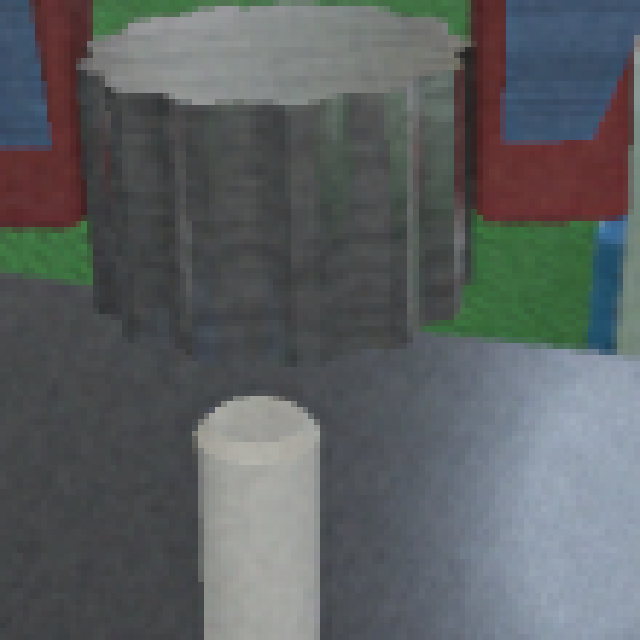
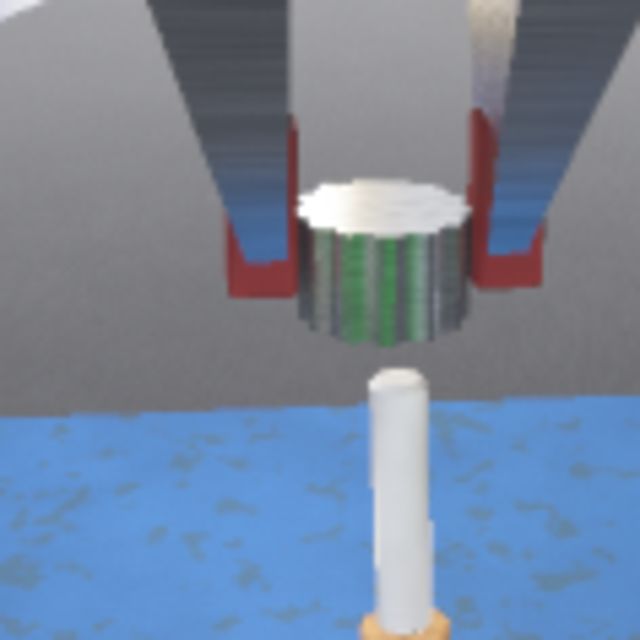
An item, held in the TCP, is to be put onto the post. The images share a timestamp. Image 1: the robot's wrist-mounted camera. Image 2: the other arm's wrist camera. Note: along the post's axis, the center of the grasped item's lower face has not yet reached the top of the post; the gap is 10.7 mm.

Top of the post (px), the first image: x=257, y=419
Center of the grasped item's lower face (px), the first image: x=282, y=284
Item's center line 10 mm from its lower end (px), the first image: x=277, y=142
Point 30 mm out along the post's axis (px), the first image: x=252, y=6
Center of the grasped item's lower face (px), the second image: x=383, y=311
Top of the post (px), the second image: x=398, y=377
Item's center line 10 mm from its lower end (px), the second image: x=384, y=248
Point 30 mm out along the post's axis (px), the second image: x=392, y=186
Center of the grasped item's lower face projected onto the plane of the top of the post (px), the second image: x=385, y=378
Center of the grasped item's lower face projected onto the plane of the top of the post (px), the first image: x=284, y=420
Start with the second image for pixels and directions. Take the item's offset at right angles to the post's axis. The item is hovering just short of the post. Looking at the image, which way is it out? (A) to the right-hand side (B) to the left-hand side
B
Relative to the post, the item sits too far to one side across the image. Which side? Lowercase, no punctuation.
left
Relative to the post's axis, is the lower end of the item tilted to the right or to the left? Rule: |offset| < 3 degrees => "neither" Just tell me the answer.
neither
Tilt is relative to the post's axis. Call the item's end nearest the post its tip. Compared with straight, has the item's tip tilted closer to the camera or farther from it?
Farther from the camera.
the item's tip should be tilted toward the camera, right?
yes
